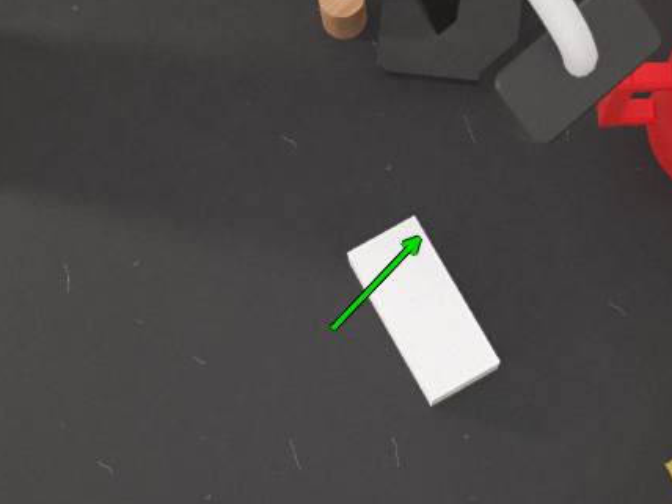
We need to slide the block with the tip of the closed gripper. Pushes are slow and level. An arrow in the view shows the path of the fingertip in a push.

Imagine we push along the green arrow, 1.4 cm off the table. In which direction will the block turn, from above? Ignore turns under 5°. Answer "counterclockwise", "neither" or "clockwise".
clockwise
